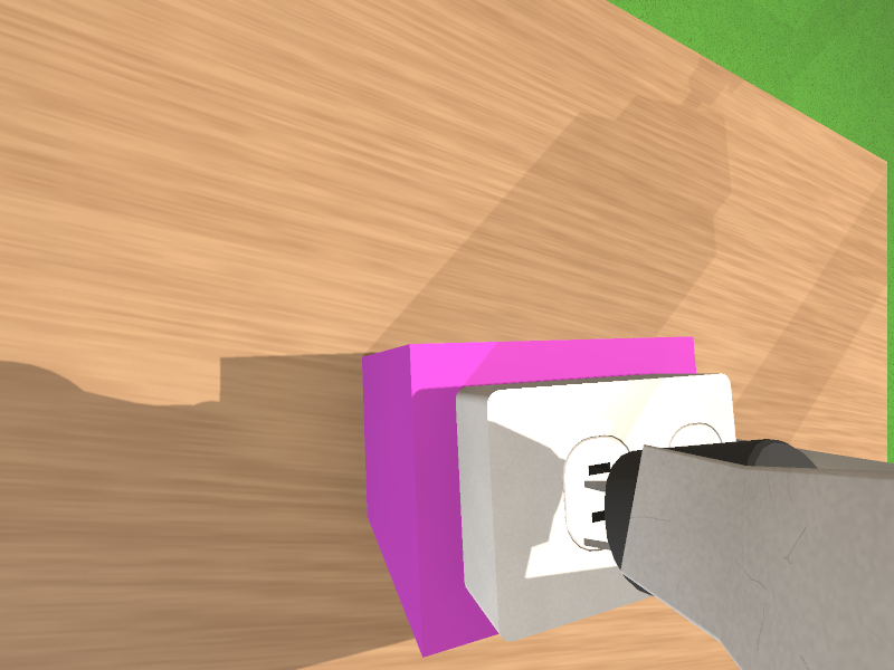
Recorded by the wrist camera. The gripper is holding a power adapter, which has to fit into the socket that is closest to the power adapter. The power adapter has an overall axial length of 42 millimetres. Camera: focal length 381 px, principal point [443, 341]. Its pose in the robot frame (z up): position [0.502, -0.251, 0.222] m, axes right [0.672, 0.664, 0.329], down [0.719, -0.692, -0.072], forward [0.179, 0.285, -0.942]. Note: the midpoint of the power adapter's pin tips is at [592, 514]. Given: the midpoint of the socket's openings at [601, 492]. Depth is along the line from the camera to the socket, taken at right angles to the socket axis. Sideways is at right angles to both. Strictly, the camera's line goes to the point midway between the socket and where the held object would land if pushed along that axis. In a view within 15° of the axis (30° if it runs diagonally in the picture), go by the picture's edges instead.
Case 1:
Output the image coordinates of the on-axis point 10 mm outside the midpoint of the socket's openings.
[629, 503]

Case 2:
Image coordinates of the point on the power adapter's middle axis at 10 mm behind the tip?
[627, 517]

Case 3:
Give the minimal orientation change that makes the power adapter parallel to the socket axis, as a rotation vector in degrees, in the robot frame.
[15, 6, 0]

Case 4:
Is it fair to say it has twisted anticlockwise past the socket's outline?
No

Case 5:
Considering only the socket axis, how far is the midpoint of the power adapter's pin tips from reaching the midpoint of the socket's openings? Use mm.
10.5 mm

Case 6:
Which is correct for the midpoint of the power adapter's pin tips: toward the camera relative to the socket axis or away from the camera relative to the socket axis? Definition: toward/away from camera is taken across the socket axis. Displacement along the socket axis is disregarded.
toward

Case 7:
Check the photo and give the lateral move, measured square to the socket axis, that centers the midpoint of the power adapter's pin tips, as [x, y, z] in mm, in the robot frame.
[7.8, 9.0, 0.0]

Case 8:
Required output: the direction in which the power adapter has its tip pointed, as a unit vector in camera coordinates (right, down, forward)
[-0.42, 0.32, 0.85]

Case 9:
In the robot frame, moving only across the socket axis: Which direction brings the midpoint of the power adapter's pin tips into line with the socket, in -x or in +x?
+x

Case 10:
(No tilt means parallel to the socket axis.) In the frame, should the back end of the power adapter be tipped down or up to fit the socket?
down

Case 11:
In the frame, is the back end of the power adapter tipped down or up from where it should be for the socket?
up

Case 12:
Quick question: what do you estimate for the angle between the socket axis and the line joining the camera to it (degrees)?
44°

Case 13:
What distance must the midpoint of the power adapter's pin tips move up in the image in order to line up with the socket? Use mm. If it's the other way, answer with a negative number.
5.9

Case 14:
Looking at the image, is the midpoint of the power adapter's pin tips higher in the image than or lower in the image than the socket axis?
lower

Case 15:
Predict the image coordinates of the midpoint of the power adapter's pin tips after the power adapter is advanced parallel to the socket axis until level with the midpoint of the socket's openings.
[565, 500]
